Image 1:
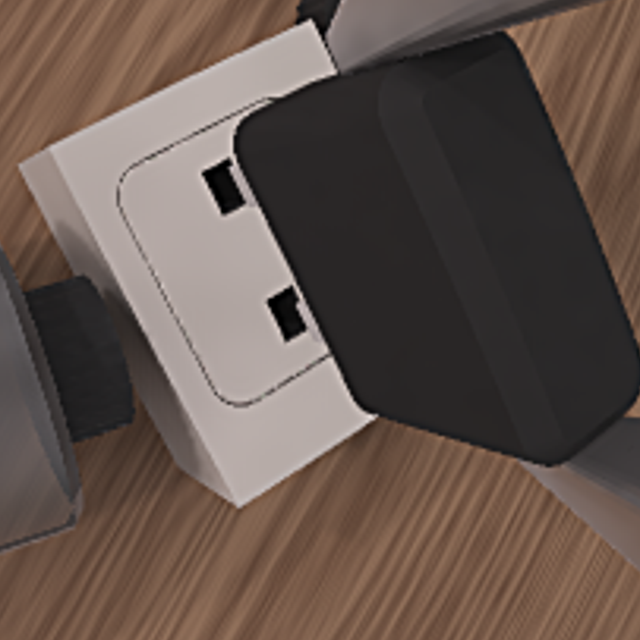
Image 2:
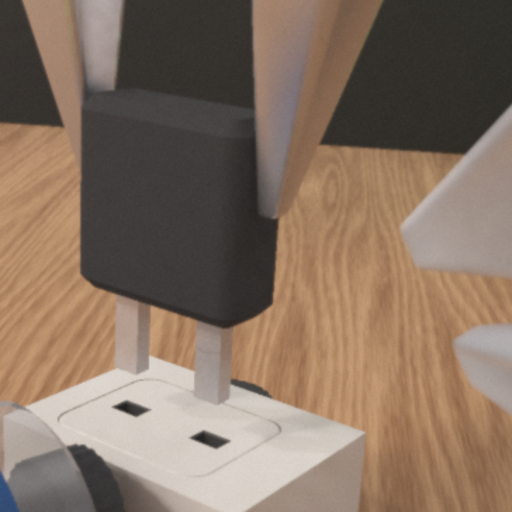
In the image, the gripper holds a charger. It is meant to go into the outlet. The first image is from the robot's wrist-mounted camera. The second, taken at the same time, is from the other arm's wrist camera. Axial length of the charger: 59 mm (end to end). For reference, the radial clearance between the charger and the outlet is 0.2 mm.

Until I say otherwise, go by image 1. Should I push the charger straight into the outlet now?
Yes. It's lined up and straight, so push it straight in.
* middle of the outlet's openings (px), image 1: (258, 251)
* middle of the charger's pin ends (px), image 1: (282, 249)
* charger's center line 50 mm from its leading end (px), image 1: (485, 250)
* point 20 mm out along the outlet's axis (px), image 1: (315, 251)
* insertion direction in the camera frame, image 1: [-0.37, 0.00, 0.93]
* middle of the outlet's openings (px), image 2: (169, 423)
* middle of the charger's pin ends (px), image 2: (170, 384)
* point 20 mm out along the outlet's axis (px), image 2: (172, 336)
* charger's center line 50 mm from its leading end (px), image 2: (178, 150)
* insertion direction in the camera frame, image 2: [-0.05, 0.94, 0.33]
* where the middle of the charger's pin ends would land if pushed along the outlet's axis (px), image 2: (169, 423)
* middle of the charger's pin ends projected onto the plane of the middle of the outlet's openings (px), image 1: (258, 250)
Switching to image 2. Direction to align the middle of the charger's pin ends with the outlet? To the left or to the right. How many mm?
right, 0.1 mm
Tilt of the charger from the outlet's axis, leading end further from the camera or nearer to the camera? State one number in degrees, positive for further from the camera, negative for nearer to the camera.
0
